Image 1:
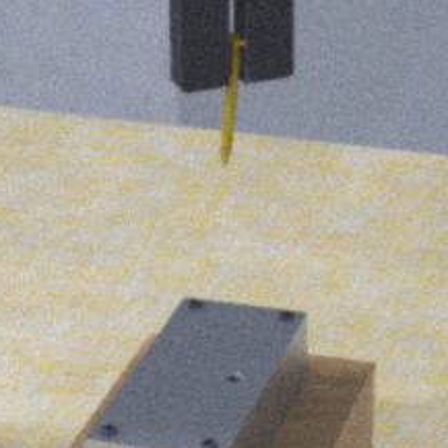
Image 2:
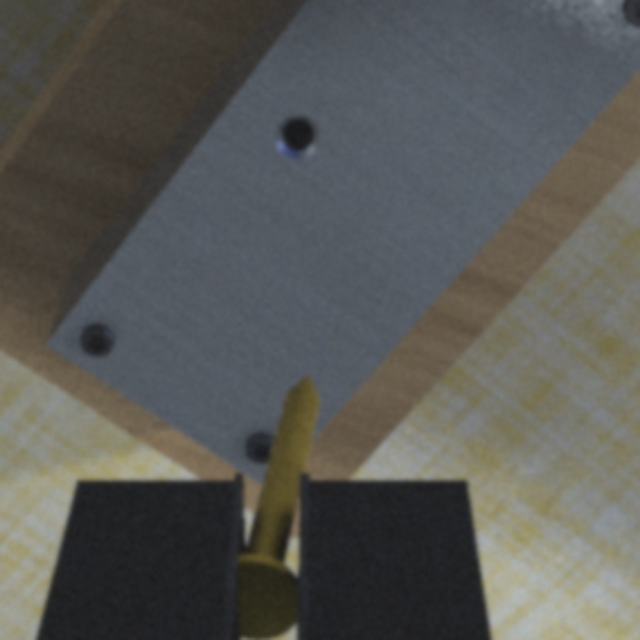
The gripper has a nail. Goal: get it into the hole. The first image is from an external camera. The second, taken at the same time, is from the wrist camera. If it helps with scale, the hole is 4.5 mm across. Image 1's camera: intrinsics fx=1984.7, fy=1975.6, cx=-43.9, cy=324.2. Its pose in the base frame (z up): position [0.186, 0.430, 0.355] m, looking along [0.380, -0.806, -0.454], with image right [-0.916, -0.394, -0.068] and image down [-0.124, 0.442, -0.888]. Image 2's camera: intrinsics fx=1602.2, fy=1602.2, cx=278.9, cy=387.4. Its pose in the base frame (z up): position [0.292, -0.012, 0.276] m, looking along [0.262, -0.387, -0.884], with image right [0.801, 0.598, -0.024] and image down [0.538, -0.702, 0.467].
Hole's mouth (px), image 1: (234, 377)
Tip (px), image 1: (223, 168)
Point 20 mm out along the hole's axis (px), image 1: (233, 317)
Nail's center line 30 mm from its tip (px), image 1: (233, 67)
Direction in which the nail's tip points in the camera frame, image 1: [-0.03, 0.90, 0.44]
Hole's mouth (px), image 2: (297, 137)
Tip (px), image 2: (308, 377)
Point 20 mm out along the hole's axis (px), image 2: (295, 190)
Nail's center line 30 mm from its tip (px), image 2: (268, 541)
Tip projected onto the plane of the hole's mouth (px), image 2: (312, 150)
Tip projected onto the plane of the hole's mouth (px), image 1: (225, 375)
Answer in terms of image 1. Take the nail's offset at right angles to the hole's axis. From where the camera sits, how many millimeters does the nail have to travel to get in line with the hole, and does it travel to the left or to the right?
2.5 mm, to the right
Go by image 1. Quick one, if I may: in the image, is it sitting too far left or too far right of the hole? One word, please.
left
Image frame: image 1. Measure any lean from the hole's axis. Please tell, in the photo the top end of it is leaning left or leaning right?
right
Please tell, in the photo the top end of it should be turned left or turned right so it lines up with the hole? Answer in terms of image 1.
left
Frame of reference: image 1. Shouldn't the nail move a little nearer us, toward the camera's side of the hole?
Yes
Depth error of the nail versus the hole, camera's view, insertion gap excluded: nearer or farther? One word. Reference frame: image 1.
farther
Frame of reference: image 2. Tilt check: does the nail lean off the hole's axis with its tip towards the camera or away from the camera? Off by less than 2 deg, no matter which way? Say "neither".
neither
